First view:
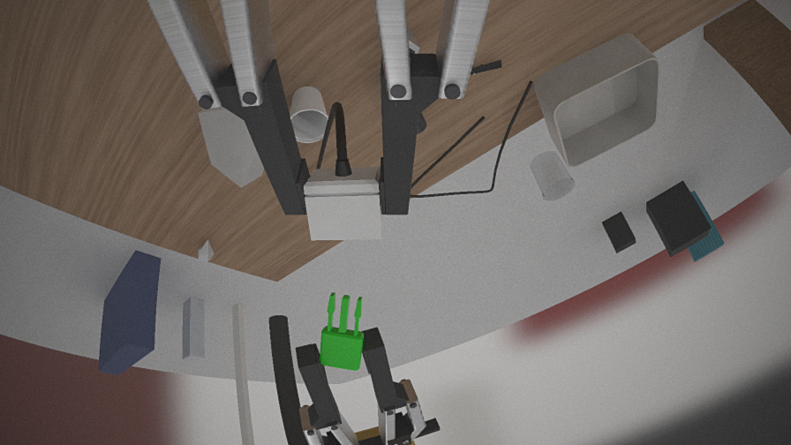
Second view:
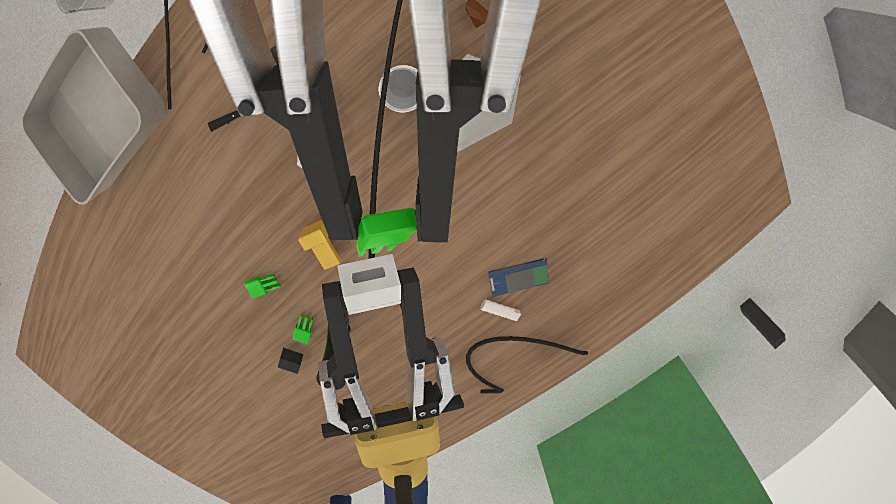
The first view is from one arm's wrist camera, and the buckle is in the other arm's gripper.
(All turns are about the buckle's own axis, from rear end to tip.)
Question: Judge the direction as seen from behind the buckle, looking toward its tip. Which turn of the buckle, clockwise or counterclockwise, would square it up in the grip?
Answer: Clockwise
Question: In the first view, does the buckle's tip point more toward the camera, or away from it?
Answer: Toward
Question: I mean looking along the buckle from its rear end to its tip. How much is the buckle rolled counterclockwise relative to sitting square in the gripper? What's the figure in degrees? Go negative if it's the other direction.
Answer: 17
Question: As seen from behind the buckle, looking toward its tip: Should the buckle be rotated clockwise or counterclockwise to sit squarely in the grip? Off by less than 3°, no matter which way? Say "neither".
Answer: Clockwise
